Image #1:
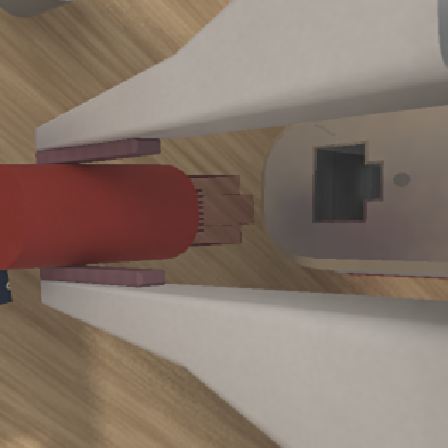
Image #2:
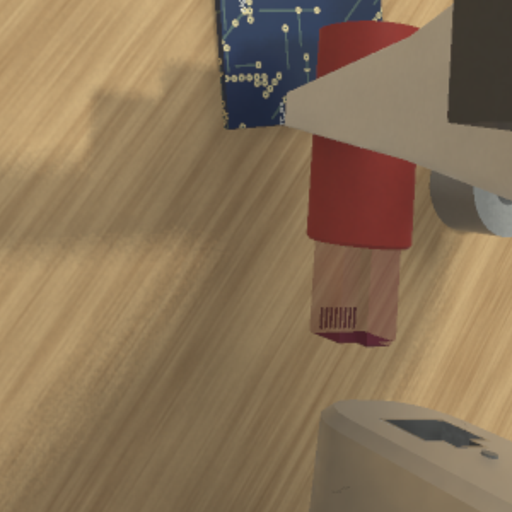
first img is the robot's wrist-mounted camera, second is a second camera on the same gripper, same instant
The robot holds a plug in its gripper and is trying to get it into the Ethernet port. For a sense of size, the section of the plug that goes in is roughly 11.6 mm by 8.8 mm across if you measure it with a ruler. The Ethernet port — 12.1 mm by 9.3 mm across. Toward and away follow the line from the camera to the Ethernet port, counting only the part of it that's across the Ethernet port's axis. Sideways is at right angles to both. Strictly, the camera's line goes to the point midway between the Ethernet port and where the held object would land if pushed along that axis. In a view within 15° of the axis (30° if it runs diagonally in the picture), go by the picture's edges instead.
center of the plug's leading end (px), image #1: (222, 210)
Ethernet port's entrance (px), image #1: (339, 183)
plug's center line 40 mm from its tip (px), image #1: (42, 215)
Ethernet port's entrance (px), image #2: (434, 429)
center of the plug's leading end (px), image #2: (352, 337)
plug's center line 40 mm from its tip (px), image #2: (366, 90)
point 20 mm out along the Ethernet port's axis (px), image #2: (448, 290)
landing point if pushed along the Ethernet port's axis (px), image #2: (345, 397)
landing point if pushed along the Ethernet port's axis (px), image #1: (259, 213)
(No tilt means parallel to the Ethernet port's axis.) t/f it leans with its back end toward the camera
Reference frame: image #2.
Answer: true
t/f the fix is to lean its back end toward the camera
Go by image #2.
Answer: false
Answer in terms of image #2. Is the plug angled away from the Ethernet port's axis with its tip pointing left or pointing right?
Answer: right
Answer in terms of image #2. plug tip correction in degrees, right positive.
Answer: -3
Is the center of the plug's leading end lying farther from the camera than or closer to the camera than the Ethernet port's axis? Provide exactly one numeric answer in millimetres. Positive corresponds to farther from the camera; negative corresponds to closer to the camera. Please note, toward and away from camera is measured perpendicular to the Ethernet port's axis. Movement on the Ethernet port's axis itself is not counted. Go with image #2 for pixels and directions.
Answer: +5
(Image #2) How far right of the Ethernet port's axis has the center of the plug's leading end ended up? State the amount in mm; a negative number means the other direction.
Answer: -12
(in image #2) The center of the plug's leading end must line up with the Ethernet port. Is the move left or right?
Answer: right
